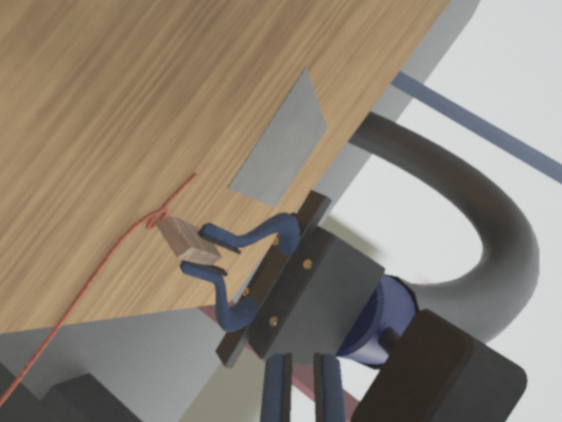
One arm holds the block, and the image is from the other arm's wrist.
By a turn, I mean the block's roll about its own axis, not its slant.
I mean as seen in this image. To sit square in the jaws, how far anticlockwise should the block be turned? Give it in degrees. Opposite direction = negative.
21
